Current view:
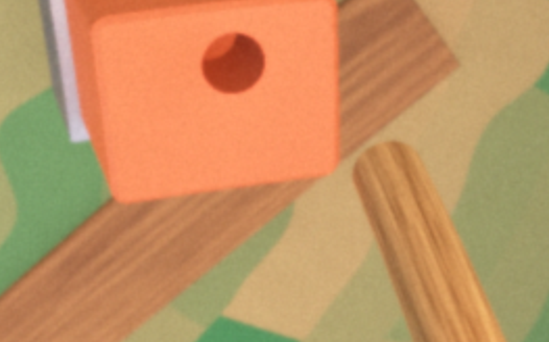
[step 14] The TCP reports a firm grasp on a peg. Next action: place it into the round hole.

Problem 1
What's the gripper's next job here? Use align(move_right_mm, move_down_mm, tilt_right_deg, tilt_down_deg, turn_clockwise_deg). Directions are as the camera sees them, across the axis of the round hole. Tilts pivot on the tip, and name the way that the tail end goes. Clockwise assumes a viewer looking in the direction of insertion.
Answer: align(-10.7, 0.0, 6, -8, 0)
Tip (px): (387, 172)
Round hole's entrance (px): (233, 63)
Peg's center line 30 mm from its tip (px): (450, 319)
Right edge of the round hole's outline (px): (265, 66)
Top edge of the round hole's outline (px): (237, 32)
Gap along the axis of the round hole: 40.1 mm
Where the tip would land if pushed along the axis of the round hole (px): (294, 68)
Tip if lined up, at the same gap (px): (315, 167)
